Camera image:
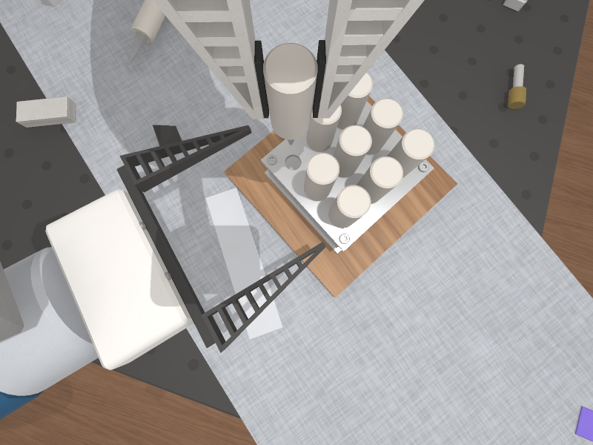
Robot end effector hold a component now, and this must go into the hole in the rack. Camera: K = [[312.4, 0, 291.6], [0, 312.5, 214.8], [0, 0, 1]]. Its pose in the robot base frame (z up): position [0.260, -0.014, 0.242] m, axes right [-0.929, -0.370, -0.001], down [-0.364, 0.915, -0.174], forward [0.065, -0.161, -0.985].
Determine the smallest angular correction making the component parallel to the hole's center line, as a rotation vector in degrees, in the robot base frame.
[2, 1, 0]
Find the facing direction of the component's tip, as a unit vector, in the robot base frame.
[0.02, -0.04, -1.00]
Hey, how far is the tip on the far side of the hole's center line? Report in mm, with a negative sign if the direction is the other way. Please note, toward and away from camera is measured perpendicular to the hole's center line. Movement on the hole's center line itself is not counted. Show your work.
Tip at [290, 143], hole at [293, 162]
Gap along the axis ≈ 41.7 mm
Pushed straight in, it lands at [291, 168]
Its miss has a component of 5.6 px to the near side
Scale that way ≈ 1.41 px/mm
Offset = 5.6 / 1.41 = 4.0 mm
Final answer: -4.0
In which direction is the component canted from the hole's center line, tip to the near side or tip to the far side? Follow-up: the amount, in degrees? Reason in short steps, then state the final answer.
If it were straight, the component would be seen about 23° from end-on
It's seen about 20° from end-on
Its tail end leans 23 - 20 = 3° to the near side, so its tip points to the far side
Final answer: 3° to the far side
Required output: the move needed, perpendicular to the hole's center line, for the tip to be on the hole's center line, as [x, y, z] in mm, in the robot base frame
[0.3, -4.1, 0.0]
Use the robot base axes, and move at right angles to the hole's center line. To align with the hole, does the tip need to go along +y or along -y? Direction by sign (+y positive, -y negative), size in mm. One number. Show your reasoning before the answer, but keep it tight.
Move right ≈ 1.3 mm, along [-0.93, -0.37, 0.00]
Move to the far side ≈ 3.9 mm, along [0.37, -0.93, 0.00]
y: 1.3 × -0.37 + 3.9 × -0.93 = -4.1 mm
Final answer: -4.1
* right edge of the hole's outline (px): [301, 162]
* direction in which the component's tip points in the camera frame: [0.00, 0.13, 0.99]
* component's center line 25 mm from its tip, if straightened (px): [290, 122]
